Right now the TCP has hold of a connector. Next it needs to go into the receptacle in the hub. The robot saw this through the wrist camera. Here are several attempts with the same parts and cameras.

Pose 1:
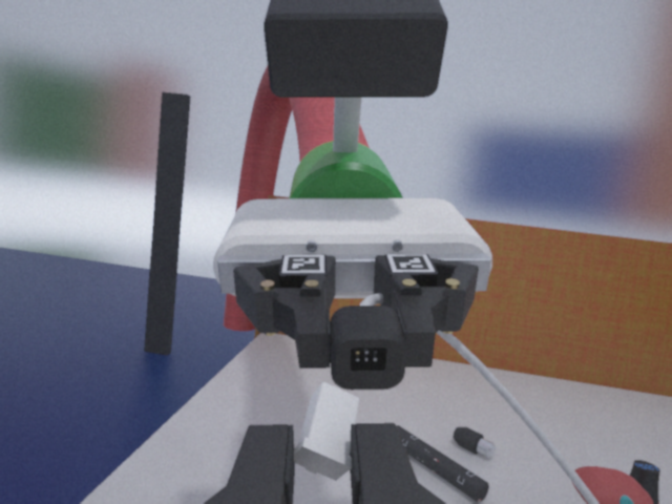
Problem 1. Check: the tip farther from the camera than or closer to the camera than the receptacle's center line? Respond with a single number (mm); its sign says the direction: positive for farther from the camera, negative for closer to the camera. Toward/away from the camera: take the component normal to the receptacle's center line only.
-6.1

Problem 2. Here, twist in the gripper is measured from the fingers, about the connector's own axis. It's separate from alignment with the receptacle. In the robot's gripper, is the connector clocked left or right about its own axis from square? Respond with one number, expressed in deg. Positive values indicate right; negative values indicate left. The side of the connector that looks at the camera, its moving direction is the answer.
+24

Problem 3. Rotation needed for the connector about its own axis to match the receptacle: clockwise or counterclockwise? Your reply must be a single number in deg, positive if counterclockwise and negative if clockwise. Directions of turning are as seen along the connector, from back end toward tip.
+26

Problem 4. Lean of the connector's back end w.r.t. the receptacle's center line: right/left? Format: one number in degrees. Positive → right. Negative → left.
-14

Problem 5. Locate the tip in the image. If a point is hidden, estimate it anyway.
(335, 396)

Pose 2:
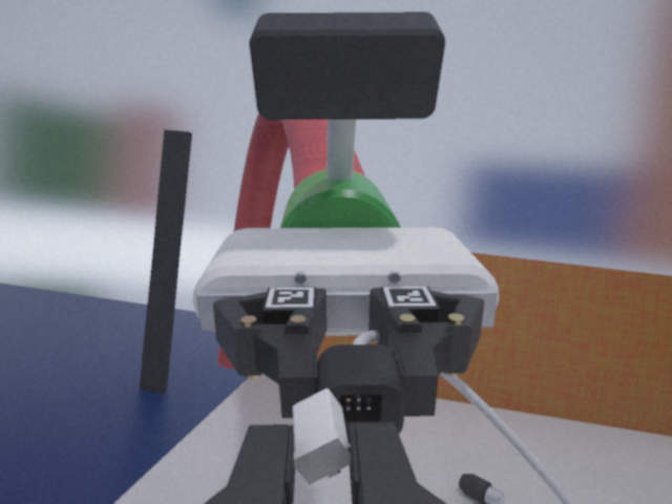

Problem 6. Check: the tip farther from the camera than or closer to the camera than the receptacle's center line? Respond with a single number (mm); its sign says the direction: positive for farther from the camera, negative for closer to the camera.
-1.6

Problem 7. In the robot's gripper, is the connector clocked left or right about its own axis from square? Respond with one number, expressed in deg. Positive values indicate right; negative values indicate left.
-29

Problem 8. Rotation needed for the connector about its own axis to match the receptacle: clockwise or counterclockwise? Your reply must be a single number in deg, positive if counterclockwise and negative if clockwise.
-29

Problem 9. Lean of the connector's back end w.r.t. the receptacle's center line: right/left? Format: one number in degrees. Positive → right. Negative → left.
+4

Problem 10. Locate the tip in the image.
(317, 407)

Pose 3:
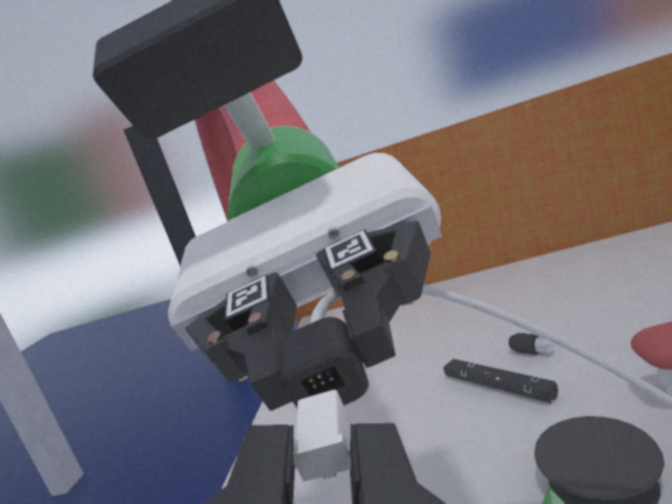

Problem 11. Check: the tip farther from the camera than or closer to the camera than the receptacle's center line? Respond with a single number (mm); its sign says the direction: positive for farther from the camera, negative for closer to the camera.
-4.3

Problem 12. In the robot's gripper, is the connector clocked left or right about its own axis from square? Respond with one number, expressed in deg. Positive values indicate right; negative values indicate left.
-19

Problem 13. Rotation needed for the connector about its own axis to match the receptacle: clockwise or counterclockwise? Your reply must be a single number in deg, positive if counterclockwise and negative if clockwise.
+5

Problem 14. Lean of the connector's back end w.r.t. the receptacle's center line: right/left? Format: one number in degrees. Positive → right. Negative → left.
-7

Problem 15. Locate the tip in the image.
(321, 406)

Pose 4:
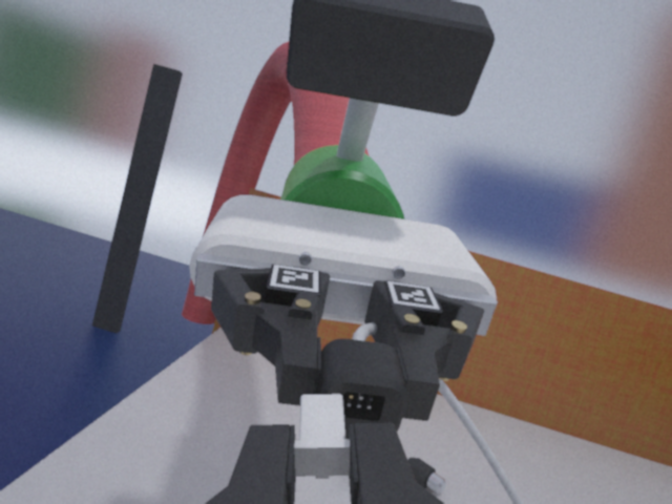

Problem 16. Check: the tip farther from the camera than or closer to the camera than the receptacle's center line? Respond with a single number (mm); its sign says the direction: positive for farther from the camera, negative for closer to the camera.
-1.1

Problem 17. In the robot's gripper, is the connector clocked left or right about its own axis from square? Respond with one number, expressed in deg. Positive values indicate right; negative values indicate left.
0

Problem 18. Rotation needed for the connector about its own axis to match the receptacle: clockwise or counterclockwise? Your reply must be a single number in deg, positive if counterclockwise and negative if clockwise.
-10

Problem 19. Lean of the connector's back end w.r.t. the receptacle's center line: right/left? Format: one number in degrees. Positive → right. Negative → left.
0

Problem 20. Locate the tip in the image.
(321, 406)

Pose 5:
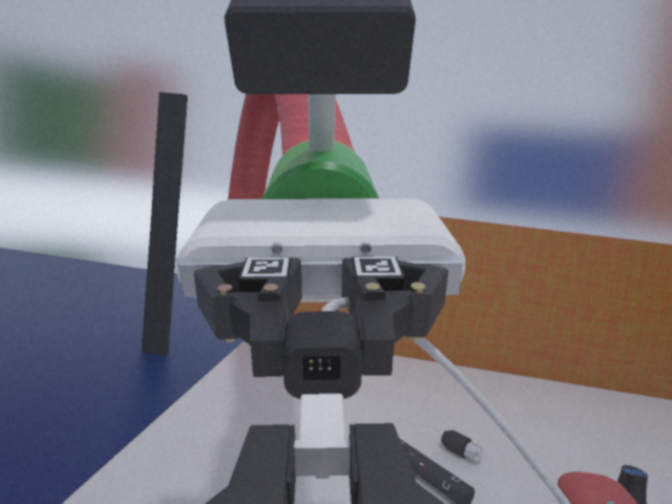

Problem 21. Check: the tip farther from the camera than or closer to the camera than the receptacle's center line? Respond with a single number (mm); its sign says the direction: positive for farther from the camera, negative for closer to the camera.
0.0

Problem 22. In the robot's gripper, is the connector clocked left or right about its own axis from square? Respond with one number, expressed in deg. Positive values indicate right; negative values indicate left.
0

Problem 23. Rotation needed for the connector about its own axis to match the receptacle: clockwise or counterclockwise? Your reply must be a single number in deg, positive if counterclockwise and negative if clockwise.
0

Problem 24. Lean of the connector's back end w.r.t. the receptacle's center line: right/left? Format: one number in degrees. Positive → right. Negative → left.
0

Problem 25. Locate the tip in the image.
(321, 406)
